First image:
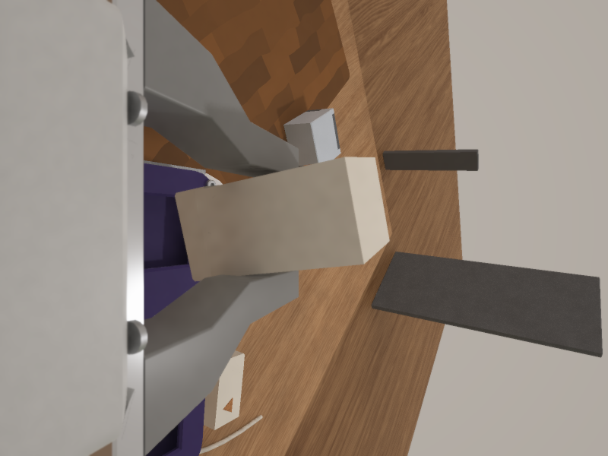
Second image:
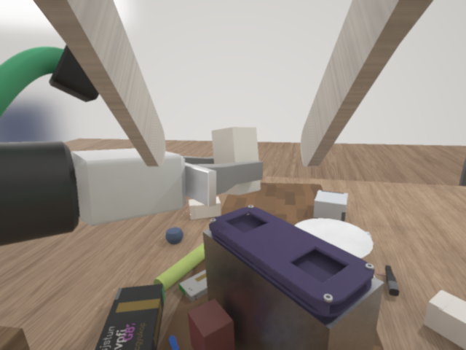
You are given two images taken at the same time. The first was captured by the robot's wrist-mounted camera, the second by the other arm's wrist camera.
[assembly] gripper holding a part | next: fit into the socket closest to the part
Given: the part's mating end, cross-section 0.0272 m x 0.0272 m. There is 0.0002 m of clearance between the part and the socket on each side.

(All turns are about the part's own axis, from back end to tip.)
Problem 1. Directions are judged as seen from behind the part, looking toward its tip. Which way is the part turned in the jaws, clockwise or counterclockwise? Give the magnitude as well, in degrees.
counterclockwise, 8.5°
